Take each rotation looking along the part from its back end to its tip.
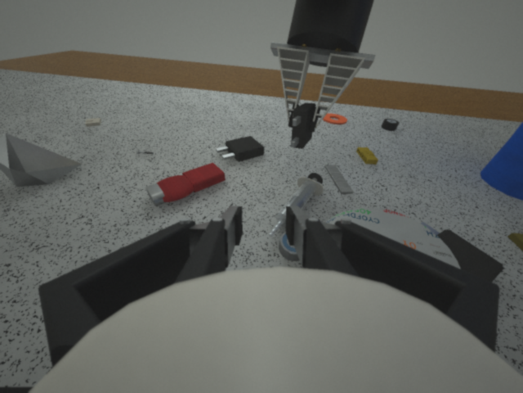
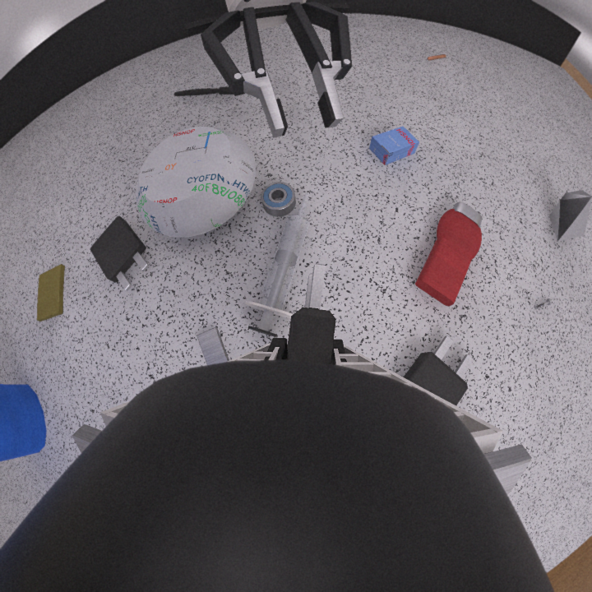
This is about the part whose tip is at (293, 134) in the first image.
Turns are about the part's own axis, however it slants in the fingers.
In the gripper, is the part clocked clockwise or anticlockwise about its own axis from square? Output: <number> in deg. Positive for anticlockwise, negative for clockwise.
-7.0
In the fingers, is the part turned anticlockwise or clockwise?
Clockwise
